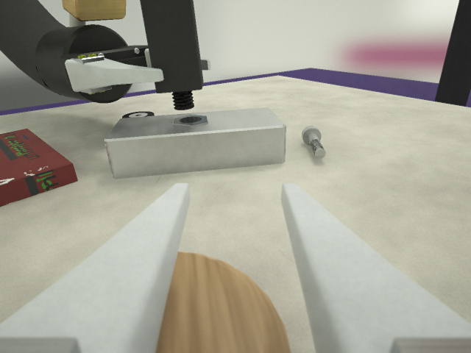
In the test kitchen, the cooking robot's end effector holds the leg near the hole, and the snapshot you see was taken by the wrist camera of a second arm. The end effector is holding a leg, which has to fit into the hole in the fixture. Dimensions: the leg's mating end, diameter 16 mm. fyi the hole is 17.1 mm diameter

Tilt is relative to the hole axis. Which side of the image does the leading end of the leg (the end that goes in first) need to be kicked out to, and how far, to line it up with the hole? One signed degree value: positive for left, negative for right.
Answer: 2°
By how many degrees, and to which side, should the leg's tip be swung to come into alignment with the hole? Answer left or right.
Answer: 2 degrees, left
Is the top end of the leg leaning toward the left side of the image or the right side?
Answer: Left side
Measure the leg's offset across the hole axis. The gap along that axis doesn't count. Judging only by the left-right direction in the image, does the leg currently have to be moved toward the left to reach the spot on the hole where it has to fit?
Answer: No
